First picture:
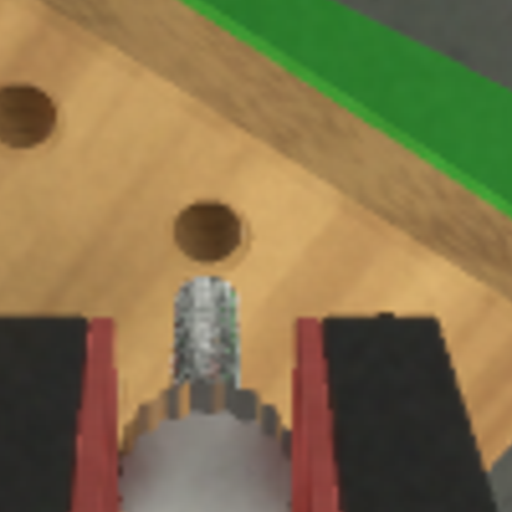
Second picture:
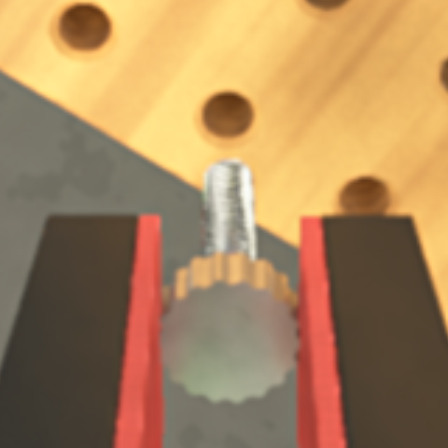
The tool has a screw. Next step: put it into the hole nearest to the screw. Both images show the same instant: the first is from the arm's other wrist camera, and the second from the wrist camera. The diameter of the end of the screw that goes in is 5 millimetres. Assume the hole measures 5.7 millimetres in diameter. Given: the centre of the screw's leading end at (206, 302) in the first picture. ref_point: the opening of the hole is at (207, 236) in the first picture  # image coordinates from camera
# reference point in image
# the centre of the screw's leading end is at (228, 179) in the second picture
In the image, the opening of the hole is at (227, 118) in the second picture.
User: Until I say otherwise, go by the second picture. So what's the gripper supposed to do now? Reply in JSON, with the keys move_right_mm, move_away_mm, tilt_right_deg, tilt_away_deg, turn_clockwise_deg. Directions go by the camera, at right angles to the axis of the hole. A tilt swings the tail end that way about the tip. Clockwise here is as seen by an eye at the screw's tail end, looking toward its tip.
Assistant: {"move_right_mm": 0.0, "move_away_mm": -0.3, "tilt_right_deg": 1, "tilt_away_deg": 0, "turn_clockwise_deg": 0}
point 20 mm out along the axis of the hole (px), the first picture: (205, 360)
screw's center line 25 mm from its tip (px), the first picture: (206, 483)
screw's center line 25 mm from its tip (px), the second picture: (228, 337)
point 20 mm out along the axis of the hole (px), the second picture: (229, 222)
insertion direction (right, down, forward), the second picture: [-0.01, -0.31, 0.95]
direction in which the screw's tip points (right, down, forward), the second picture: [0.00, -0.31, 0.95]
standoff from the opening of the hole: 11.7 mm
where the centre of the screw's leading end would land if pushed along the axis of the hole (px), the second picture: (227, 121)
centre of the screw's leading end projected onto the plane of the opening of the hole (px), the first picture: (207, 232)

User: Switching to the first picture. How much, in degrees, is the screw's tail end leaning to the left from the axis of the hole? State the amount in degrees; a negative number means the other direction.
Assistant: -1

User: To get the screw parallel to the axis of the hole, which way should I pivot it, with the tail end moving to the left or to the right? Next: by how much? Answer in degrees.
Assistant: left, 1°
